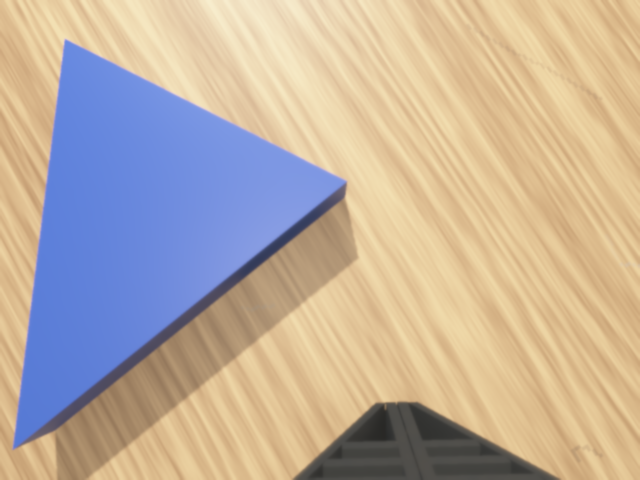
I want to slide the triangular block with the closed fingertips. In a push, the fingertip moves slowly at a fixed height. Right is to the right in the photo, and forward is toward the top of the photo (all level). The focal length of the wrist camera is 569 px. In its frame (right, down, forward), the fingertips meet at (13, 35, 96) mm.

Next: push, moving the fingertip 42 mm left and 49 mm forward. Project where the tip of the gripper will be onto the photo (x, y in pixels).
(157, 161)

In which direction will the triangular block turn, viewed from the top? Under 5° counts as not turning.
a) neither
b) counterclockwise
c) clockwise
b
